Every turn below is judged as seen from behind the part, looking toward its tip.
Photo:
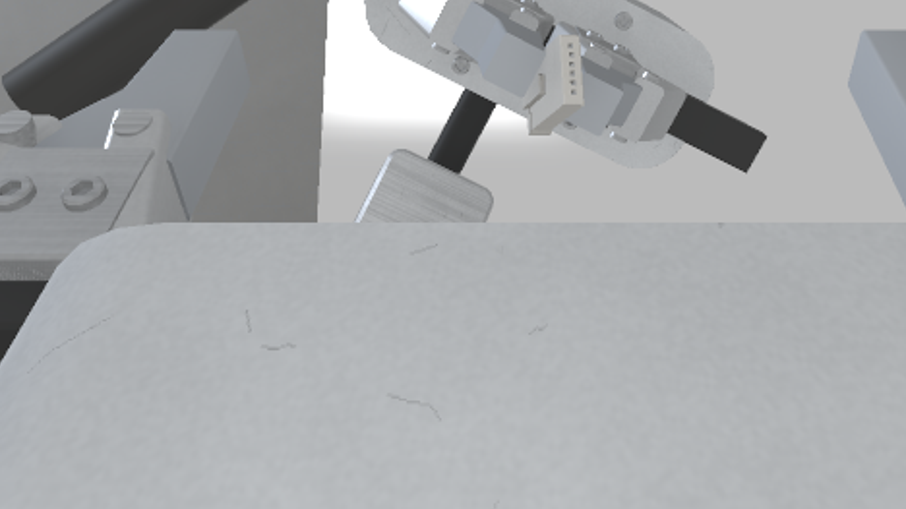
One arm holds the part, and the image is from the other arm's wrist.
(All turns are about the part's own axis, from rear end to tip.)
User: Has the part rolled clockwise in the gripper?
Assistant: yes

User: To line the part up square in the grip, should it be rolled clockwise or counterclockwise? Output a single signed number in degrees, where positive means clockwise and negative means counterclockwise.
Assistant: -25
